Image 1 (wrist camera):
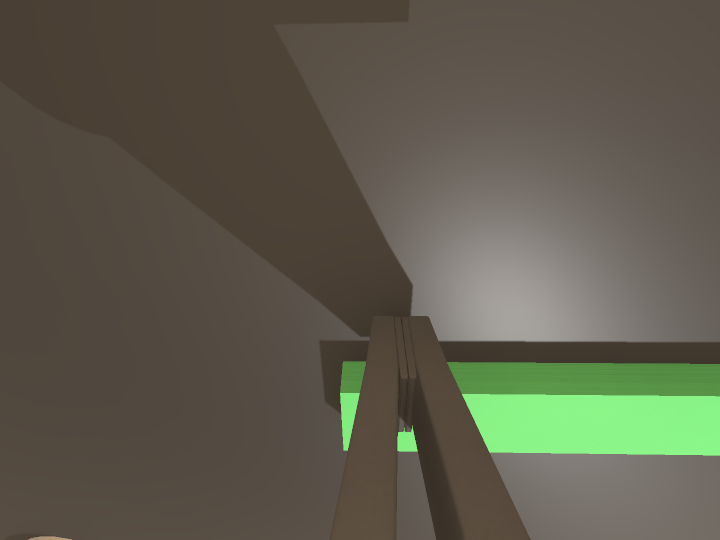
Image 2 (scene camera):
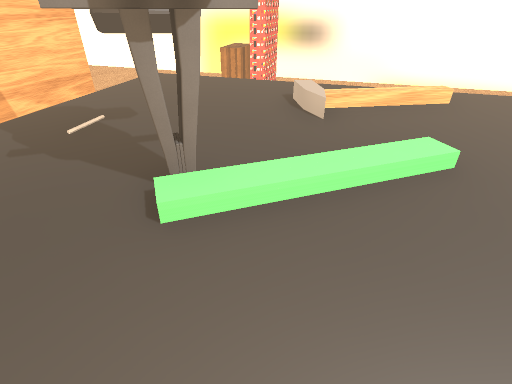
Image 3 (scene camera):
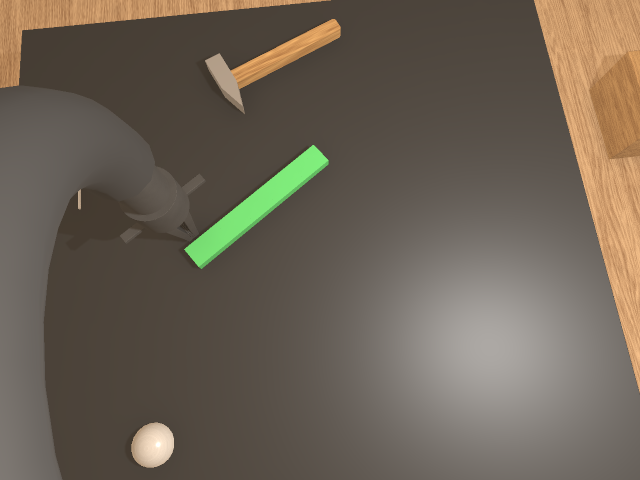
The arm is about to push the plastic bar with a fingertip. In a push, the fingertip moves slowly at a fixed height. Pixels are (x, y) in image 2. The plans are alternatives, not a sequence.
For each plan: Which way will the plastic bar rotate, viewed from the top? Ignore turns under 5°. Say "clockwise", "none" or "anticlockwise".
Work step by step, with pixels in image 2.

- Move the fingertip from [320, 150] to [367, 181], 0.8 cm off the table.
Center of mass: [319, 172]
Looking along the push, its line passes 2.2 cm left of the center of mass.
Pushing on the left turns it clockwise.
Answer: clockwise

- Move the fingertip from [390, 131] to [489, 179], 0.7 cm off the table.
Center of mass: [319, 172]
Looking along the push, its line passes 11.0 cm left of the center of mass.
Pushing on the left turns it clockwise.
Answer: clockwise

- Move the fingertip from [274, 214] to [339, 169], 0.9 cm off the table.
Center of mass: [319, 172]
Looking along the push, its line passes 1.1 cm right of the center of mass.
The fingertip meets that side 61° from head-on, so it slides along it, and the force ends up near the center of mass.
Answer: none

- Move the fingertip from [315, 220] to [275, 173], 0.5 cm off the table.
Center of mass: [319, 172]
Looking along the push, its line passes 3.0 cm left of the center of mass.
Pushing on the left turns it clockwise.
Answer: clockwise

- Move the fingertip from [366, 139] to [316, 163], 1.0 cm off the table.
Center of mass: [319, 172]
Looking along the push, its line passes 0.8 cm right of the center of mass.
The fingertip meets that side 67° from head-on, so it slides along it, and the force ends up near the center of mass.
Answer: none

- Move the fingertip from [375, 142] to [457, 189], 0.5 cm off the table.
Center of mass: [319, 172]
Looking along the push, its line passes 8.1 cm left of the center of mass.
Pushing on the left turns it clockwise.
Answer: clockwise
